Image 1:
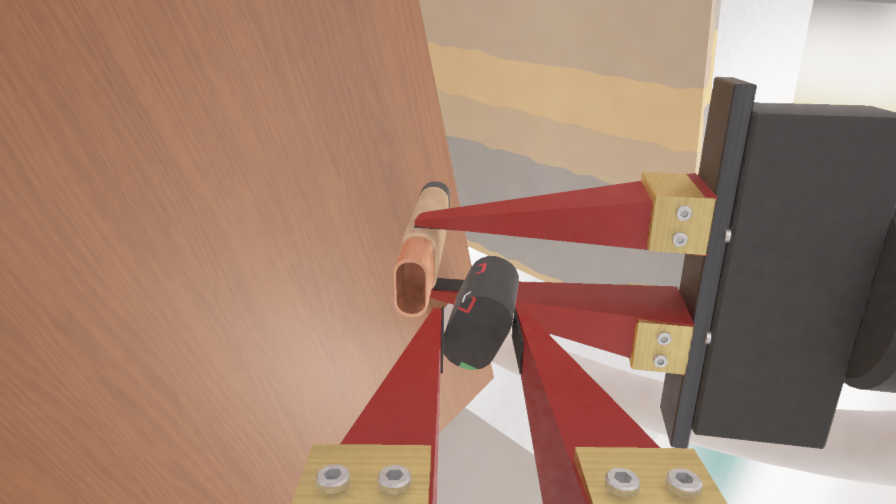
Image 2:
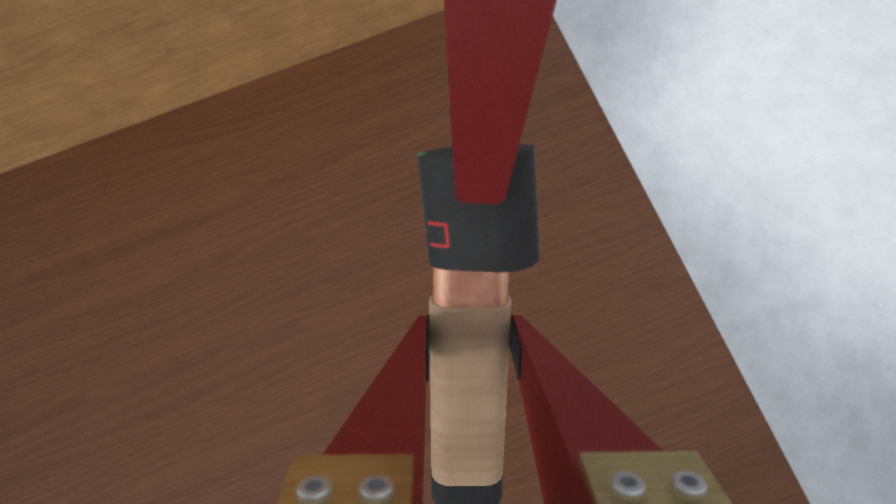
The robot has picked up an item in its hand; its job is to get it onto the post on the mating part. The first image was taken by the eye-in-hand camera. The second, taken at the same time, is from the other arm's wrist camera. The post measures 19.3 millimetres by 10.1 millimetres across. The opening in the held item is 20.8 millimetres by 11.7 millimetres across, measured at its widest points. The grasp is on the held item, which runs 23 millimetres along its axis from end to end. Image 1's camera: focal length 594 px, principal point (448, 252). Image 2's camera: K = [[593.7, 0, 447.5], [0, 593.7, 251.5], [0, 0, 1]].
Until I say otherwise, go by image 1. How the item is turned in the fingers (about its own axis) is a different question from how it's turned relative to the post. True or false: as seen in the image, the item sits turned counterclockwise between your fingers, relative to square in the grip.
False
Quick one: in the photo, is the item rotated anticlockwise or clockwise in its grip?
It's rotated clockwise in its grip.
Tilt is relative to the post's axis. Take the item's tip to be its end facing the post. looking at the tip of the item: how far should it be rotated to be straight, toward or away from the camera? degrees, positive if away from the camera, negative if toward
+6°
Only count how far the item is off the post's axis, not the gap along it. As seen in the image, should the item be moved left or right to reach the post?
Left
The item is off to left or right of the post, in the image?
Right
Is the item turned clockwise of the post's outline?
Yes.
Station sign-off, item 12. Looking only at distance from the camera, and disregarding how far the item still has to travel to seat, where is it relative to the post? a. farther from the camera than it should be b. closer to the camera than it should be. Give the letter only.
b
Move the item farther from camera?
Yes
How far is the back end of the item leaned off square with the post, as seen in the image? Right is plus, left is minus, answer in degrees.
-6°
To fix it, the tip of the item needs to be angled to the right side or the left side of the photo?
It needs to be angled to the left side.
